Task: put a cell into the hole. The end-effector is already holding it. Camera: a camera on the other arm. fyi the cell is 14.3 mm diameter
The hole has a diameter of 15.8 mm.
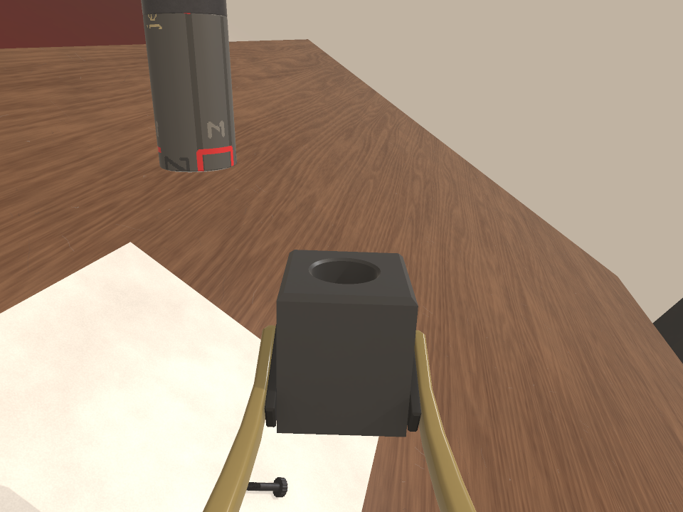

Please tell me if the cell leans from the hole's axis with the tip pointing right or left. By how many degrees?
Right, 2°
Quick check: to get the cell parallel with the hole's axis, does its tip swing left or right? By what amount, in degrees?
Left, 2°
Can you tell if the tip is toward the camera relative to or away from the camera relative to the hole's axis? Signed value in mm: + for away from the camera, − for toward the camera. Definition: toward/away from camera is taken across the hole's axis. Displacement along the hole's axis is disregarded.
-12.6
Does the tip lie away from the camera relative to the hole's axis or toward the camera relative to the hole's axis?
Toward
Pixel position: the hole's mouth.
(344, 270)
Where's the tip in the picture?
(199, 166)
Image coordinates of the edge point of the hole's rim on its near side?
(348, 282)
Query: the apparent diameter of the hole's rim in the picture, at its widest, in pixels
67 px
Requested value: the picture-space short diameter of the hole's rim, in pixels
24 px
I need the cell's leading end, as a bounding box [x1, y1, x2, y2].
[160, 159, 236, 172]
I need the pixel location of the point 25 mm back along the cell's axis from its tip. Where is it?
(186, 24)
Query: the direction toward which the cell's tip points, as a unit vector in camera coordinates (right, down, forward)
[0.00, 0.94, 0.33]
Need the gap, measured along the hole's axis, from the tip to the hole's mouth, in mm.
26.5 mm
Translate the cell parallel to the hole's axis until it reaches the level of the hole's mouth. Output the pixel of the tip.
(205, 292)
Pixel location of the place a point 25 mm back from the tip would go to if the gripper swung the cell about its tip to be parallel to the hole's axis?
(191, 24)
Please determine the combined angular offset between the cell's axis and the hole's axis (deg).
2°
